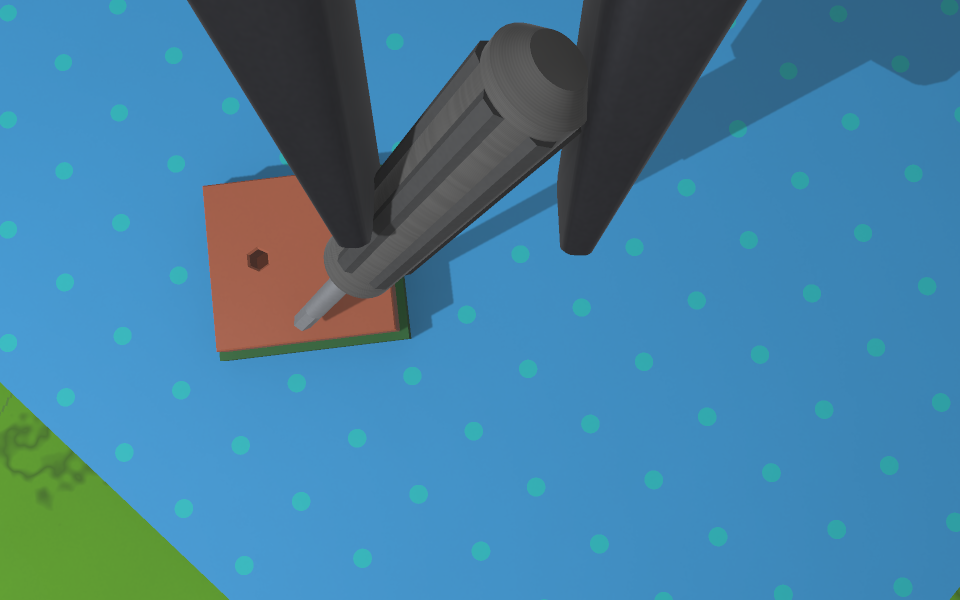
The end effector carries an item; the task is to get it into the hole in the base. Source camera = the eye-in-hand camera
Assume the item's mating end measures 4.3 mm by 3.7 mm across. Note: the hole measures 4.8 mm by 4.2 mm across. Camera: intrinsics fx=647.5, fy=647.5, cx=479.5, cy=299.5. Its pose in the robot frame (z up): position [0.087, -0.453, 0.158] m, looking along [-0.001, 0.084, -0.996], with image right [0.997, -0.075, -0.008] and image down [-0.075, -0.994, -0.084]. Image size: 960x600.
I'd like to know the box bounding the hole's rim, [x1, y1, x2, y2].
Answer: [248, 249, 267, 269]

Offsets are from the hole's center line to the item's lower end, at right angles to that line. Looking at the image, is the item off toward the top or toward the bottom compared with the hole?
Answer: It's off toward the bottom of the image.

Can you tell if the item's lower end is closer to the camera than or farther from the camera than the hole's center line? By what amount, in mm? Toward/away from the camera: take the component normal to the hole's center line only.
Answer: Closer, 15.2 mm

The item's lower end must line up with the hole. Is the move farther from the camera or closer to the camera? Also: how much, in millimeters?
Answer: Farther, 15.2 mm

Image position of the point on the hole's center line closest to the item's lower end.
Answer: (253, 257)

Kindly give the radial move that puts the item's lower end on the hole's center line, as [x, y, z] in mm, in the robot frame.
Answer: [-10.2, 15.5, 0.0]

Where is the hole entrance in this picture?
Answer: (258, 259)

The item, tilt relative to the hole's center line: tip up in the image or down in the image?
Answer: Down

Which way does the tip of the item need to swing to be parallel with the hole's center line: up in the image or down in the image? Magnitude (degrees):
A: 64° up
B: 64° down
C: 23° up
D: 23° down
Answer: C

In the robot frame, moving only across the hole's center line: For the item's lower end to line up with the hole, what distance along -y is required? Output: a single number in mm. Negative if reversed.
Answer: -15.5

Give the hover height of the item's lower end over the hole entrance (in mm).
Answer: 3.1 mm

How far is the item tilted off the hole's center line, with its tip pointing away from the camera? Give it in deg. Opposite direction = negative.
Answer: 26

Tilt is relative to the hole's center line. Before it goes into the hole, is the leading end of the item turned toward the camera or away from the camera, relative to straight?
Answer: away

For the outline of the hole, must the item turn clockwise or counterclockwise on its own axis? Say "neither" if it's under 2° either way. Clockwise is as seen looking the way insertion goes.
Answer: Counterclockwise

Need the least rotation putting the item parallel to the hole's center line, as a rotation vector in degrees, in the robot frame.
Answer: [12, -32, 0]

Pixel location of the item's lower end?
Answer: (302, 322)

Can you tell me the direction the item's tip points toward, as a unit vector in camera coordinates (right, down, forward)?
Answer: [-0.50, 0.31, 0.81]

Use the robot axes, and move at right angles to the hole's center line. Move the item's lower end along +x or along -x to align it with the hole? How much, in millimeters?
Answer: -x, 10.2 mm

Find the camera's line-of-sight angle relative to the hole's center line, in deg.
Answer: 21°

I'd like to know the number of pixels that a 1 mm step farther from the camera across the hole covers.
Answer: 4.3

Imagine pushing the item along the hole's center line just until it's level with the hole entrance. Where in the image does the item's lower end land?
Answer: (306, 323)

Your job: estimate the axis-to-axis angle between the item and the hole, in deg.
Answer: 34°
